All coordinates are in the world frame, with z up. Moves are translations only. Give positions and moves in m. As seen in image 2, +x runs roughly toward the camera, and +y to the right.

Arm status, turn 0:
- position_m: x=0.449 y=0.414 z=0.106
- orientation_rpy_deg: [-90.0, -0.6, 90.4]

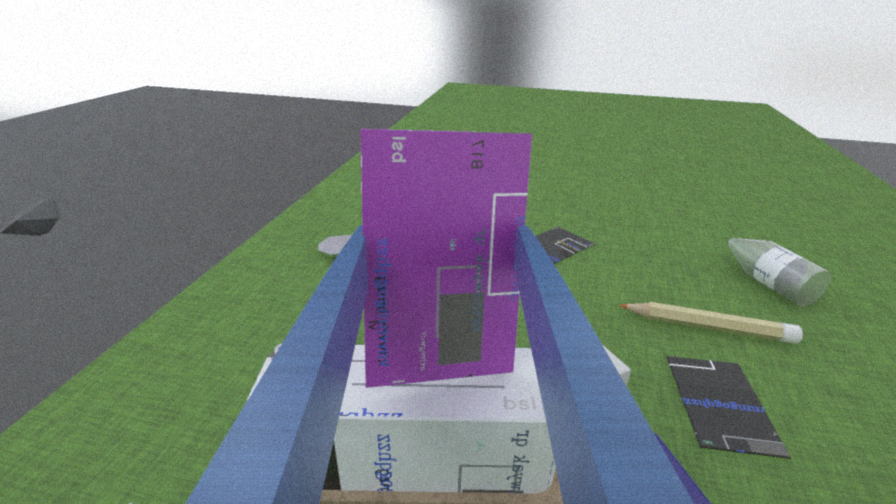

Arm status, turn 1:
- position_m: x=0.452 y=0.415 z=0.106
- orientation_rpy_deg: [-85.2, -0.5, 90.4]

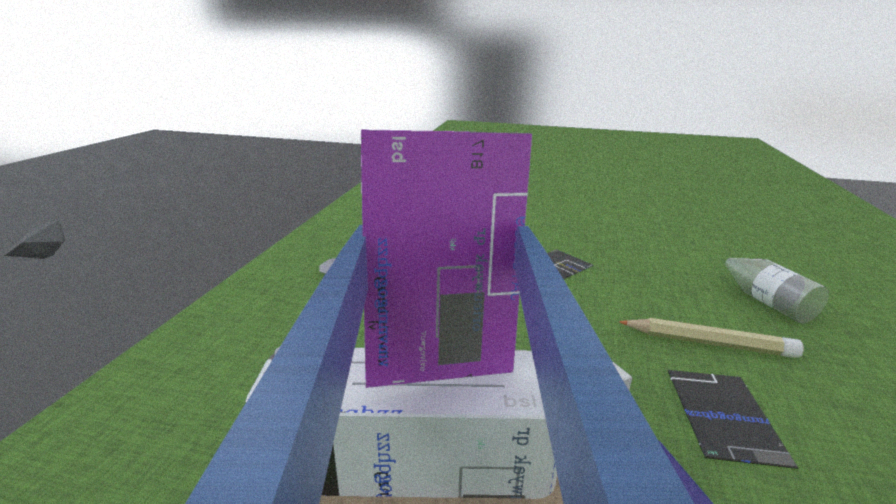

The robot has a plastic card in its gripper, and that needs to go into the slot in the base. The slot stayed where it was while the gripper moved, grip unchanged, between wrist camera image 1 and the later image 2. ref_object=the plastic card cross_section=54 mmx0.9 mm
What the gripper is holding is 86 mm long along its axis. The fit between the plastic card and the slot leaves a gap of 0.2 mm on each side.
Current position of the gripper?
x=0.452 y=0.415 z=0.106
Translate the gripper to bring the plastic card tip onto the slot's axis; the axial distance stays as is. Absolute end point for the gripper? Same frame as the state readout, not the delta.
x=0.453 y=0.410 z=0.106
